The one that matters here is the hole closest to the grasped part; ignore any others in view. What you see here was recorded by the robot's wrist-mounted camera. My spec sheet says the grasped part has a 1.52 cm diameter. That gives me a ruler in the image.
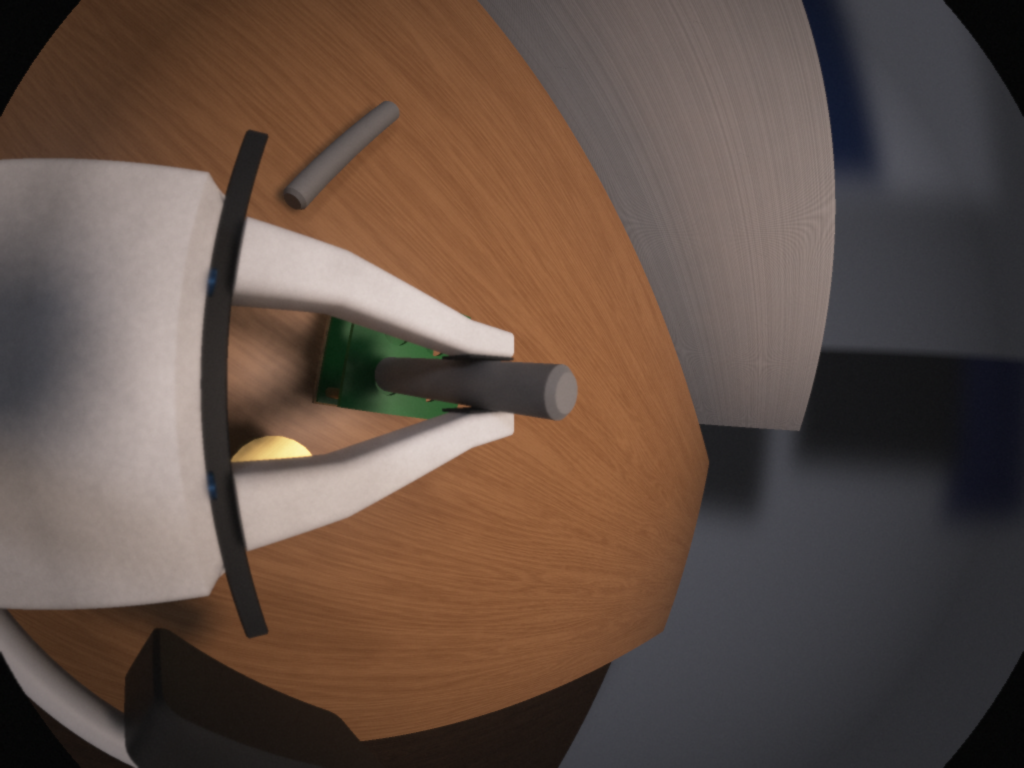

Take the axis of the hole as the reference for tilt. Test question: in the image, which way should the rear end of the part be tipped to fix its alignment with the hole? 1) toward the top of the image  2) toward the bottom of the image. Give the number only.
1

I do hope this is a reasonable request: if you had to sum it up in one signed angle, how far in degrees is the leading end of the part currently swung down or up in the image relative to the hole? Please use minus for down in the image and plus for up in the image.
+2°

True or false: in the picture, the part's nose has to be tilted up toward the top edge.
False

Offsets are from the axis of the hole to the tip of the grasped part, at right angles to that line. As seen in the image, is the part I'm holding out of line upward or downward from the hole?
upward

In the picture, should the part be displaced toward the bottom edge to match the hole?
Yes

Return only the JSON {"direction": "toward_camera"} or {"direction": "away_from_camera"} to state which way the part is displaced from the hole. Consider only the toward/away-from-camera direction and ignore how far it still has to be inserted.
{"direction": "toward_camera"}

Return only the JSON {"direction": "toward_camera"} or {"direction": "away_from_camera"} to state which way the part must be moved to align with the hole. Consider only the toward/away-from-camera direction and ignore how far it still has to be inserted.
{"direction": "away_from_camera"}
